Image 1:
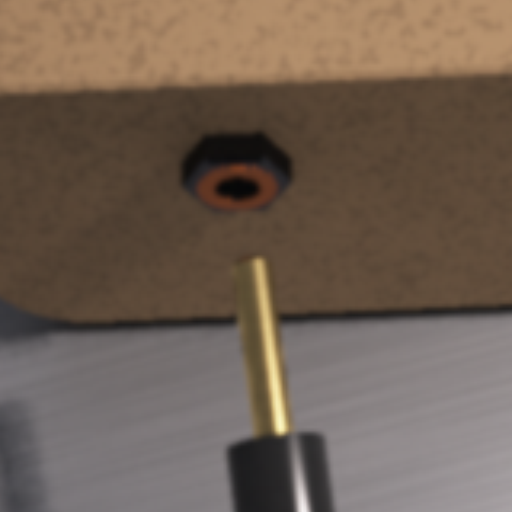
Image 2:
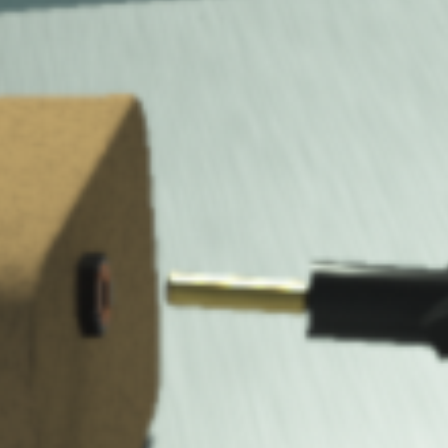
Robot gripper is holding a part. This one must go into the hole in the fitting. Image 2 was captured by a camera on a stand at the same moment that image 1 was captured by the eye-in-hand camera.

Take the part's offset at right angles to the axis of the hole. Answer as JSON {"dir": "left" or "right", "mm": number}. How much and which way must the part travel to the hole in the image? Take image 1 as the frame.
{"dir": "left", "mm": 1.0}
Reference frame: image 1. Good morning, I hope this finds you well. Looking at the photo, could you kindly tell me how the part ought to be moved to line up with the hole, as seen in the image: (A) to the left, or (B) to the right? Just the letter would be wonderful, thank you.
A
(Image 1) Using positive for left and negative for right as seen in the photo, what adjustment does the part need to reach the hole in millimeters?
+1.0 mm
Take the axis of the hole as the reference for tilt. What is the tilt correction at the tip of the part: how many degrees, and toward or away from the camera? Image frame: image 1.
6° away from the camera
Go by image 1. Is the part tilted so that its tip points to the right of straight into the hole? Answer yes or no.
no
